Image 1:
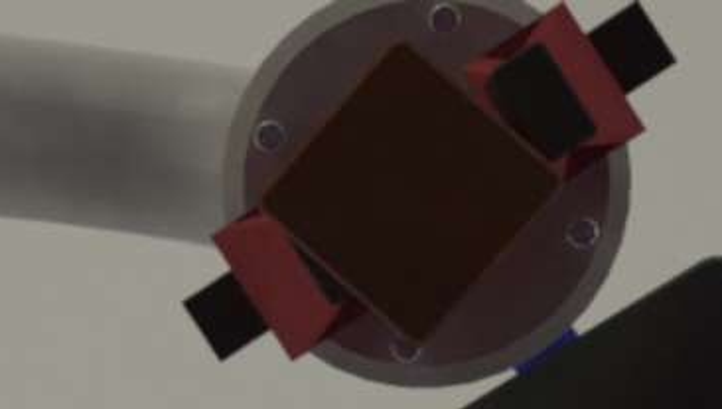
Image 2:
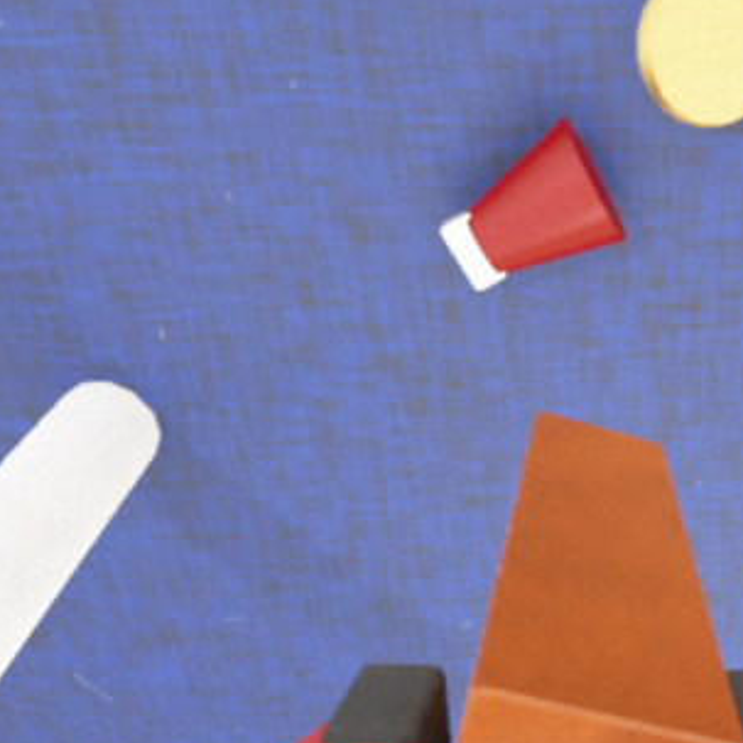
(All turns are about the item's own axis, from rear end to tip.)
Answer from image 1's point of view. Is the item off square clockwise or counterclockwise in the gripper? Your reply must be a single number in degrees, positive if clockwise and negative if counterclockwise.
-15

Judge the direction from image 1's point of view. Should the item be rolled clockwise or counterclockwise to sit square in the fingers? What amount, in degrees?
clockwise, 15 deg

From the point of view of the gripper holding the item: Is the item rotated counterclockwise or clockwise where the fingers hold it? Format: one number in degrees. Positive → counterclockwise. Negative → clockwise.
-15

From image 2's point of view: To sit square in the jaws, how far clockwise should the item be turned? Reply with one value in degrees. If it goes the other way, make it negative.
-15

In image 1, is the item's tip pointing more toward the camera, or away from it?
toward
